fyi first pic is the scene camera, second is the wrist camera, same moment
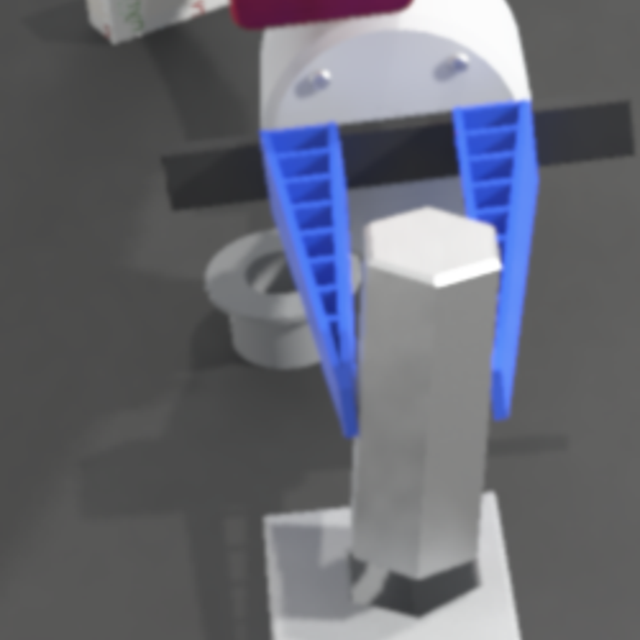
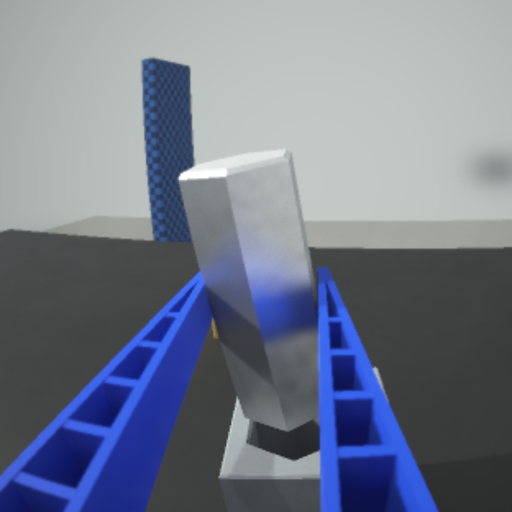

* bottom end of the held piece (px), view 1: [413, 540]
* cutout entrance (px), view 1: [412, 567]
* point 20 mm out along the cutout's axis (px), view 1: [406, 498]
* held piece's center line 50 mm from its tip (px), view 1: [425, 346]
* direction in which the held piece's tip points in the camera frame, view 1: [-0.07, 0.85, 0.52]
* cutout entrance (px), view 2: [294, 425]
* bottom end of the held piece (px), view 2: [290, 400]
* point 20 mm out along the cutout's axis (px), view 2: [290, 375]
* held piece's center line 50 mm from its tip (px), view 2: [255, 254]
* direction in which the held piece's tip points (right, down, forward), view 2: [0.16, 0.97, 0.19]
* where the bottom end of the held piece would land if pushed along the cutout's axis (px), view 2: [292, 422]
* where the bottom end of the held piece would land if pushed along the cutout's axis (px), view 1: [415, 572]
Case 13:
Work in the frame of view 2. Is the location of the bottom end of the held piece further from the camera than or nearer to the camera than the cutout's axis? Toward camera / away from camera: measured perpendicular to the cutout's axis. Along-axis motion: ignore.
further
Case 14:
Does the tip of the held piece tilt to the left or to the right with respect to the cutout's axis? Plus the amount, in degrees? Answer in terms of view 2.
right, 7 degrees
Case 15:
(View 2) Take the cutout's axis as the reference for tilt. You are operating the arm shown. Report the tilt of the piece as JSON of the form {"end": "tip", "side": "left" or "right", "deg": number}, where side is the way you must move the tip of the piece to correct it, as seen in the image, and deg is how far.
{"end": "tip", "side": "left", "deg": 7}
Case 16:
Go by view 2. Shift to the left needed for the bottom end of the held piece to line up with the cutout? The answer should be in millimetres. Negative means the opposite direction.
-0.5
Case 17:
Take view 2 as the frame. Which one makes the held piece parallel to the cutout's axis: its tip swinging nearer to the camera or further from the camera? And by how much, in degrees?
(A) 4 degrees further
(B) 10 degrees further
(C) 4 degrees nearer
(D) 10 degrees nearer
C
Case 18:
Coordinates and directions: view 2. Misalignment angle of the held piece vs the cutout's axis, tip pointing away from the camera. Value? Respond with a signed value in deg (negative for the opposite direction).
4
